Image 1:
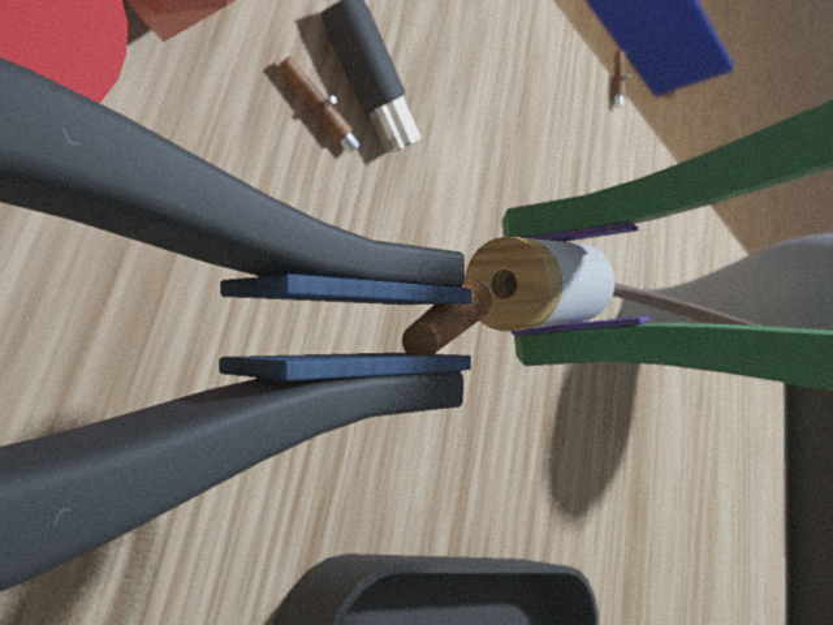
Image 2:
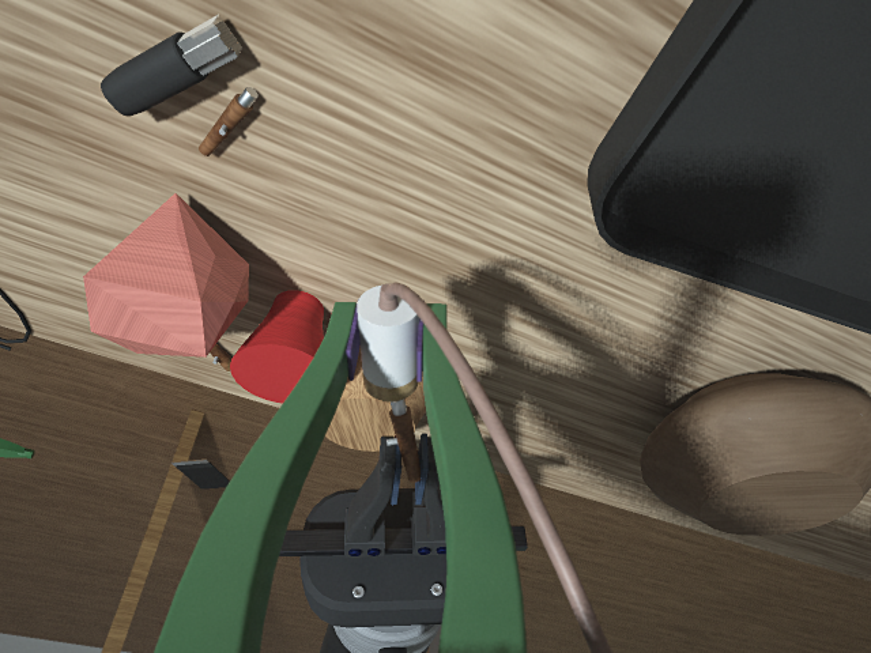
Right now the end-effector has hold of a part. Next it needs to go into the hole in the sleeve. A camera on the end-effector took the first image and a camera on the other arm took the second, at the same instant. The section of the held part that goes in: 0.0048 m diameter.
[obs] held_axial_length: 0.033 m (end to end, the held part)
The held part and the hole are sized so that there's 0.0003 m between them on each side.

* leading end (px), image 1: (478, 294)
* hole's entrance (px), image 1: (504, 284)
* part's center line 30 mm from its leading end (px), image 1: (427, 335)
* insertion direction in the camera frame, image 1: [0.60, -0.04, 0.80]
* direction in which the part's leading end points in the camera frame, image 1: [0.31, -0.21, 0.93]
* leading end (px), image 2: (396, 397)
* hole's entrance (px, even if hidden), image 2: (391, 380)
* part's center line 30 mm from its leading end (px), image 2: (413, 470)
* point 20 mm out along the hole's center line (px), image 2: (392, 419)
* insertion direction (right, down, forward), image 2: [0.03, -0.72, -0.69]
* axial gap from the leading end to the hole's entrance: 0.0088 m
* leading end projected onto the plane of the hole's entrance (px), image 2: (396, 379)
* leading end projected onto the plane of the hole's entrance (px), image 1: (504, 293)

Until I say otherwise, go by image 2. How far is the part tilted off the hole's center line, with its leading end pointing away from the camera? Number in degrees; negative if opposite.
18

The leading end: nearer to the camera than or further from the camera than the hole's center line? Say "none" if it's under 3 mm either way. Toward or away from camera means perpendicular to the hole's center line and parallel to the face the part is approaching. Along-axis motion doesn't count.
none

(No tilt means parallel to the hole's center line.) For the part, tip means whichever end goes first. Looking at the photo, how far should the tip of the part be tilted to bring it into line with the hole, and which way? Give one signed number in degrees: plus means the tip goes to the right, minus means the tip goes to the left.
10°

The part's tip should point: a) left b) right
b
